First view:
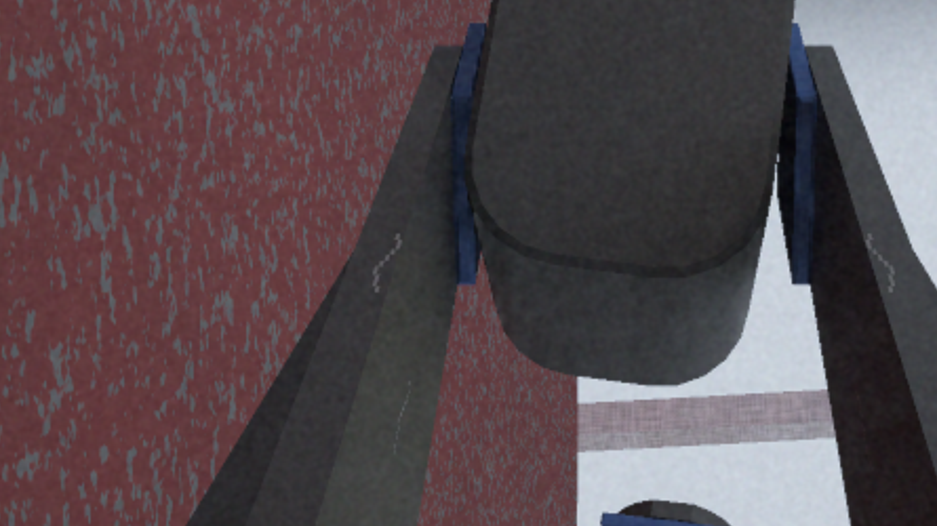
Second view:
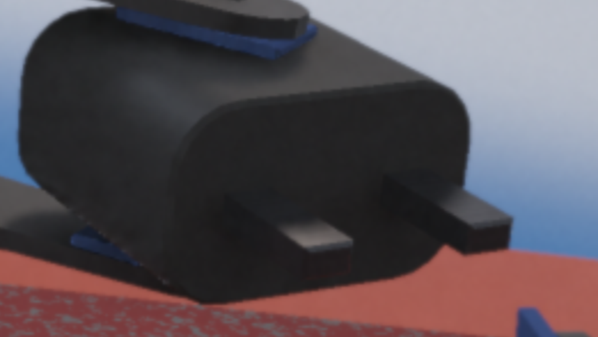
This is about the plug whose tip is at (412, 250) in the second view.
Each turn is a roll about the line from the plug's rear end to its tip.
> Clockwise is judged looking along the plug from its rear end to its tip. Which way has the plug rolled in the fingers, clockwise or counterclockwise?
clockwise

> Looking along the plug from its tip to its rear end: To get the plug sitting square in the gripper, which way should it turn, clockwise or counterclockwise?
clockwise

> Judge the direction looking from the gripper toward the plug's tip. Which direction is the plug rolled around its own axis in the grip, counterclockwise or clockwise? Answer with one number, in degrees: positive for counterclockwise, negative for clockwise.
-8

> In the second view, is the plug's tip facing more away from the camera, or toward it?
toward
